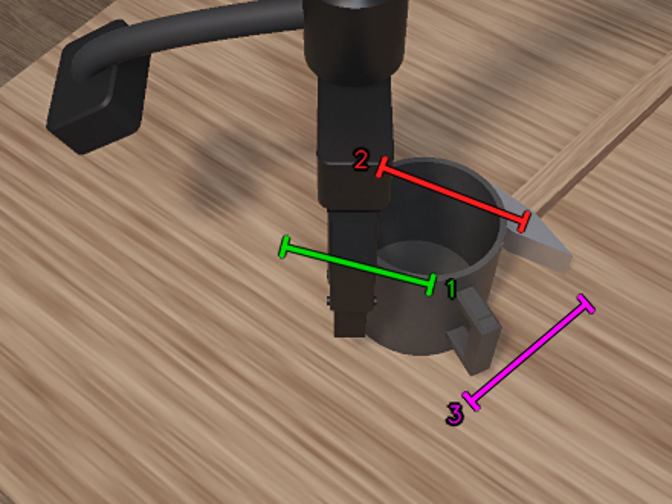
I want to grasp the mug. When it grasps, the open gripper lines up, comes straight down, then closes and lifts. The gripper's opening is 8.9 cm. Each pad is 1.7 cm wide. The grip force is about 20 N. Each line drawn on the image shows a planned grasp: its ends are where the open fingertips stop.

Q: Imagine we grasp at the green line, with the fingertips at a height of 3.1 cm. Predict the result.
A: It's held firmly, and lifts cleanly.
